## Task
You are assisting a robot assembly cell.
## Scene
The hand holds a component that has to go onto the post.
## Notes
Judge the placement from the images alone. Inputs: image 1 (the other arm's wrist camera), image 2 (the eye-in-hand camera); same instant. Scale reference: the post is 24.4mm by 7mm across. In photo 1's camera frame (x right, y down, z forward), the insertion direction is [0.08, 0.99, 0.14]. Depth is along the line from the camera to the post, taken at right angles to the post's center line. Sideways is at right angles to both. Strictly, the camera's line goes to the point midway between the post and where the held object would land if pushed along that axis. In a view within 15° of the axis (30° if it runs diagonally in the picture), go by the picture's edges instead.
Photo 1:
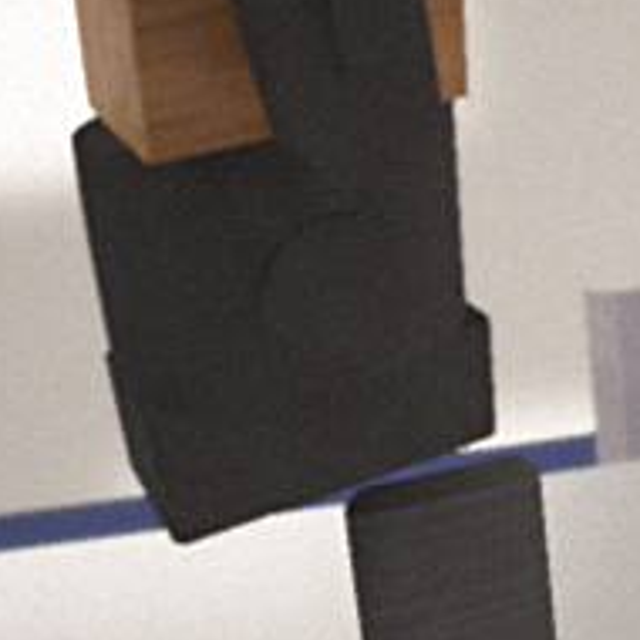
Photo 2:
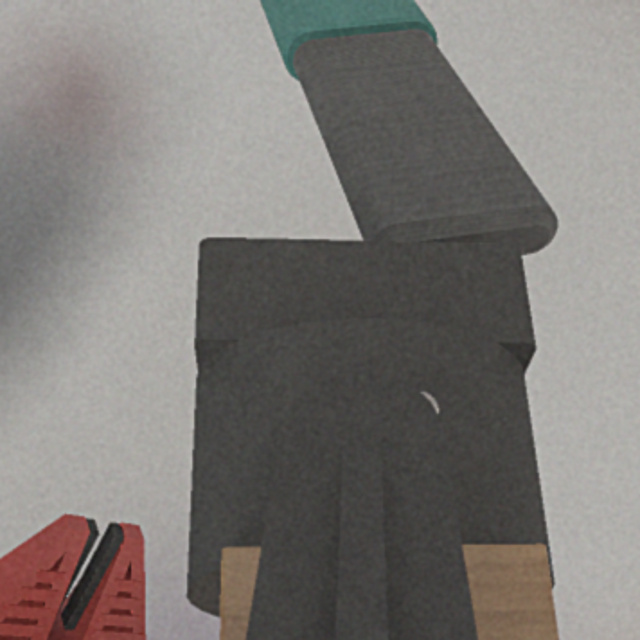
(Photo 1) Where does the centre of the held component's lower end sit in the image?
(311, 451)

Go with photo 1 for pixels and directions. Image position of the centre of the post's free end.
(443, 473)

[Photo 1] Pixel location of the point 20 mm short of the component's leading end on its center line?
(285, 271)

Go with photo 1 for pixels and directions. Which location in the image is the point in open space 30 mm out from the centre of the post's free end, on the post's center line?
(416, 200)

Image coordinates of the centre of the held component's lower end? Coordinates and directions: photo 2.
(356, 289)

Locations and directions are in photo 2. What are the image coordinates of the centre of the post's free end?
(469, 247)

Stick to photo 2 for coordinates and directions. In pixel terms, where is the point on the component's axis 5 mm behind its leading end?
(358, 324)

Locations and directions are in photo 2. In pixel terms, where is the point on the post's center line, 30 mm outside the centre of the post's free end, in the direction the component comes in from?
(556, 406)

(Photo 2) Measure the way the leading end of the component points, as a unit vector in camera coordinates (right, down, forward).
[-0.04, -0.89, 0.46]

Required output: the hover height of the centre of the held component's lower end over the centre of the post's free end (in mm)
5 mm

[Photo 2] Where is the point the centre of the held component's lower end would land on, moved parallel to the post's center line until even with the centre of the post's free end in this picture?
(347, 264)

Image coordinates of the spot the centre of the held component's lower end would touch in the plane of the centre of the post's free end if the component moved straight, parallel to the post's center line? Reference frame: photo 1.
(317, 501)

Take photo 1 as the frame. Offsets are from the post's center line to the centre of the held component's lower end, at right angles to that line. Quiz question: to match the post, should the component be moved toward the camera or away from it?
Away from it

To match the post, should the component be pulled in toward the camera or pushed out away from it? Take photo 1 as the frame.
Pushed out

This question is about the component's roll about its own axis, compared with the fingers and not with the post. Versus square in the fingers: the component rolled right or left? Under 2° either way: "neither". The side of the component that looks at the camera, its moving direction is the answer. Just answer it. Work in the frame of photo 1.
Left

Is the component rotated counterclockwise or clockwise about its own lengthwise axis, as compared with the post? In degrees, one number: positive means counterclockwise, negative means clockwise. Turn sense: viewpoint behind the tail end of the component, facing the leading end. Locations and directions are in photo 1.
-4

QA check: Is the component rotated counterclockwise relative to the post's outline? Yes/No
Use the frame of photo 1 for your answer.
No

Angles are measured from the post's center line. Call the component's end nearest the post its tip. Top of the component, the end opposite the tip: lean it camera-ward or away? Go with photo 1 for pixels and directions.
Away

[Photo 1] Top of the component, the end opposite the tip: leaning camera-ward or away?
Camera-ward
